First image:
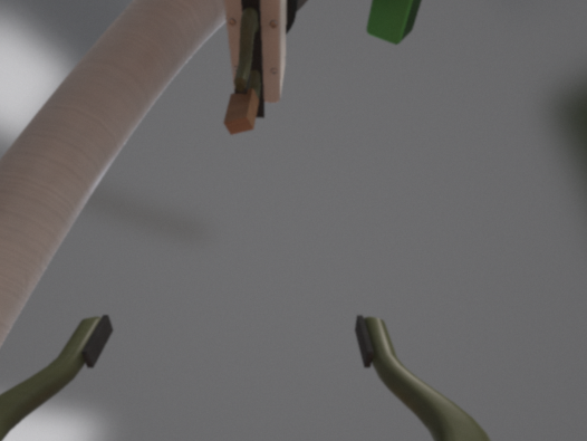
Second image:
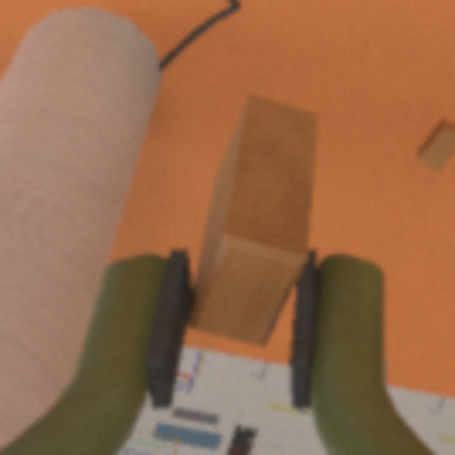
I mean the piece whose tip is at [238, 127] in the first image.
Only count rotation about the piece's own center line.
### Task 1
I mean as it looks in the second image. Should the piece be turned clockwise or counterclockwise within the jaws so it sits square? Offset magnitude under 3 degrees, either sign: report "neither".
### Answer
Counterclockwise
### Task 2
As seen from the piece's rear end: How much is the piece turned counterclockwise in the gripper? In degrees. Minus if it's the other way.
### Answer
-21
